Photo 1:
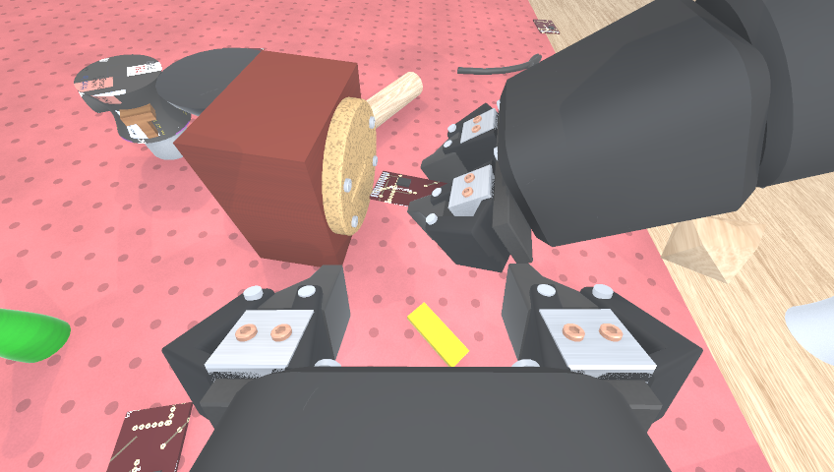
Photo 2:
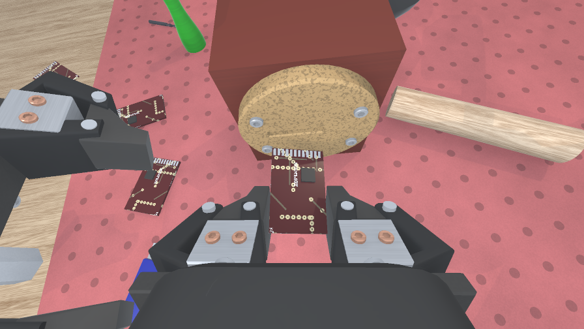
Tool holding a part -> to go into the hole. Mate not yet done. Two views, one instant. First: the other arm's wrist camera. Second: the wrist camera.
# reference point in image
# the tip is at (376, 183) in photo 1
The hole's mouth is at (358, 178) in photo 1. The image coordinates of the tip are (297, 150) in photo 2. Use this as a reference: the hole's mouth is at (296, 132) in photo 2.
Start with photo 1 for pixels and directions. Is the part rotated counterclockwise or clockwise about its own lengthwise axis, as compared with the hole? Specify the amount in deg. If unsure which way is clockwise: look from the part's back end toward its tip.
Clockwise, 13 deg
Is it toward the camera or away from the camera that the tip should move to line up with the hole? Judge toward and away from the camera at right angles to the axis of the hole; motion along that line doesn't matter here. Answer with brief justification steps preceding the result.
Photo 1: tip at (376, 183), hole at (358, 178)
Photo 2: tip at (297, 150), hole at (296, 132)
Let g be the gap along the axis, d the offset away from photo 1's camera, and s the offset downward in photo 1
s ≈ 1.3 mm
In photo 1 it looks 9.1 mm out along the axis: 0.97 g + 0.25 d = 9.1
In photo 2 it looks 0.1 mm across the axis (right is positive): 0.71 d - 0.71 s = 0.1
Solving: g = 9.0 mm, d = 1.4 mm
Answer: Toward
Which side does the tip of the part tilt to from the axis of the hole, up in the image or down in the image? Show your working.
Tip at (376, 183)
20 mm back along its center line: (414, 191)
If it were straight, that would be at (414, 189)
The difference has a component of 1.8 px down in the image
At about 1.97 px/mm, that's 1.8 / 1.97 = 0.9 mm
Its back end leans asin(0.9 / 20) = 3° that way, so its tip points up in the image
Answer: Up
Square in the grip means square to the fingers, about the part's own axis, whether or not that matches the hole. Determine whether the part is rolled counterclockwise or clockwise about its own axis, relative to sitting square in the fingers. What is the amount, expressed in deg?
Clockwise, 10 deg
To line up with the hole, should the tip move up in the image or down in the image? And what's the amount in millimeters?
Up, 1.3 mm
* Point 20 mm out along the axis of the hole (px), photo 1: (397, 184)
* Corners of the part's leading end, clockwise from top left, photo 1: (382, 170), (382, 173), (369, 199), (369, 196)
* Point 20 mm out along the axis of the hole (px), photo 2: (298, 169)
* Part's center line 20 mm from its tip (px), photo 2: (298, 189)
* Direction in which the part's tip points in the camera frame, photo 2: [0.00, -0.92, 0.39]
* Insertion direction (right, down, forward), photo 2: [-0.06, -0.92, 0.40]
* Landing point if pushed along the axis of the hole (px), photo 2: (296, 134)
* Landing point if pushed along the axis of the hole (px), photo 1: (359, 181)
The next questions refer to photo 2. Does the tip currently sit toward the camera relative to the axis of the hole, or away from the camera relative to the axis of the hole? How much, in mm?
Away, 2.0 mm
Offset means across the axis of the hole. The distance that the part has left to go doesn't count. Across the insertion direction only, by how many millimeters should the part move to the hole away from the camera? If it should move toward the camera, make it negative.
-2.0 mm
